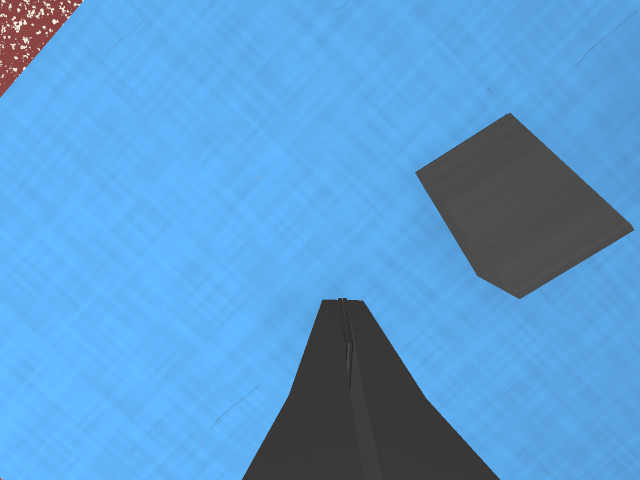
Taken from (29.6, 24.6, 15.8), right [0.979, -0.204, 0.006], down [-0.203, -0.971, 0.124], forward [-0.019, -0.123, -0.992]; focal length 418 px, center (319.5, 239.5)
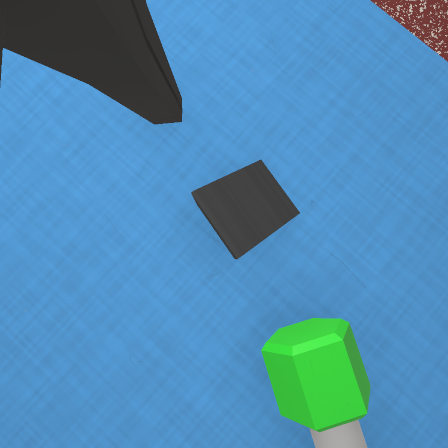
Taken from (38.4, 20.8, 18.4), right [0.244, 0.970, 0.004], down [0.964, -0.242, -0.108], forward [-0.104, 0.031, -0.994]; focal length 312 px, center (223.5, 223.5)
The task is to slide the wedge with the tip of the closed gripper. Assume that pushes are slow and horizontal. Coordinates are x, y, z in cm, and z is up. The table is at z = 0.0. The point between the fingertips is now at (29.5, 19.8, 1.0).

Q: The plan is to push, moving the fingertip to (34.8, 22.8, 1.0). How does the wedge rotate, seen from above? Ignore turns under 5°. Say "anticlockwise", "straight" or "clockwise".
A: clockwise
